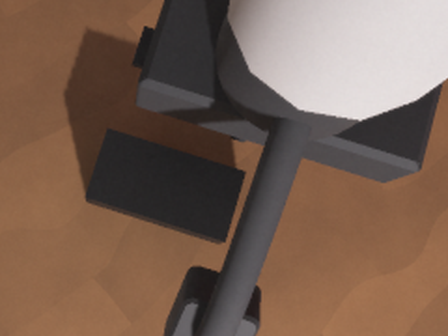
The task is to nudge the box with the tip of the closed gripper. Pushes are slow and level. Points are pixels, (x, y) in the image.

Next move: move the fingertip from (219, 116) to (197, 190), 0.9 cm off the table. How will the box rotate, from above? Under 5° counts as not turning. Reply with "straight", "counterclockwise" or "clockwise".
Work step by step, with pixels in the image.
In the image, it goes mostly down.
The center of mass is at (164, 187).
The push's line passes right of the center of mass.
Pushing down, right of the center of mass, turns it clockwise.
Answer: clockwise
